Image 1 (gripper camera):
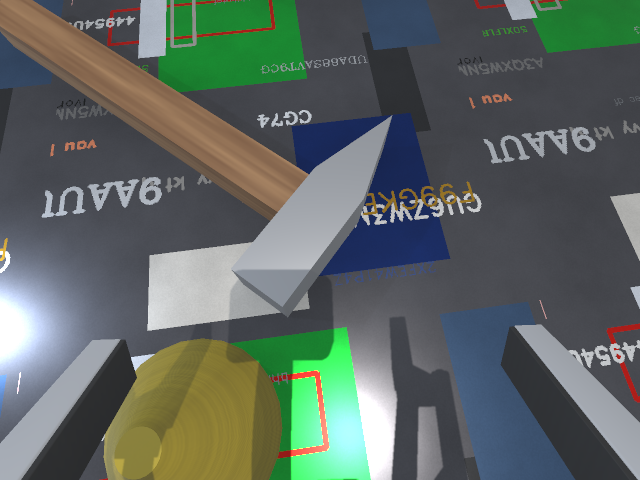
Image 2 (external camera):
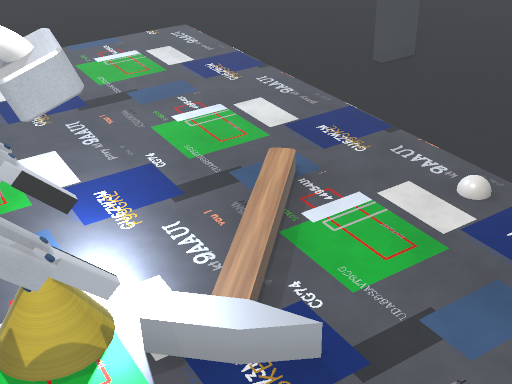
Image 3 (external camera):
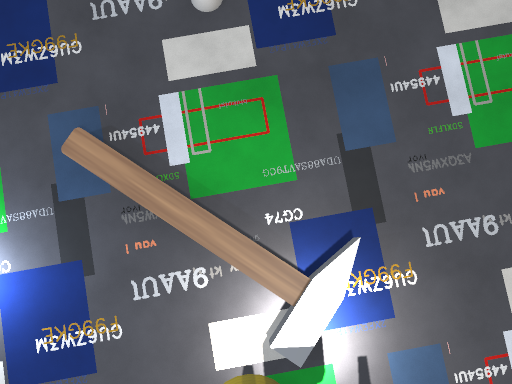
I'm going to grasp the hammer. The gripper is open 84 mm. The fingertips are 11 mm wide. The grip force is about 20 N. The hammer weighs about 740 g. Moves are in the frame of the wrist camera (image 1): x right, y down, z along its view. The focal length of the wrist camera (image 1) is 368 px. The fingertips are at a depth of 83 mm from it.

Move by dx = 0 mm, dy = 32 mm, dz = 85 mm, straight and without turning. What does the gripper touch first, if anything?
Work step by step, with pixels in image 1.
Path of the gripper's tip: [319, 352] to [319, 365]
Height above the table: 108 mm to 17 mm
After 67 mm, a finger hits the cone at [163, 436].
Answer: The cone

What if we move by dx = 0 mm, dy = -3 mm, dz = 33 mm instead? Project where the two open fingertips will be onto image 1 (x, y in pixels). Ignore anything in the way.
[185, 315] and [452, 306]

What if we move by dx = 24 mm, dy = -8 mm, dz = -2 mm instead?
[238, 325] and [619, 312]

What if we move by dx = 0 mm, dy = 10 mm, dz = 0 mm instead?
[131, 405] and [504, 391]
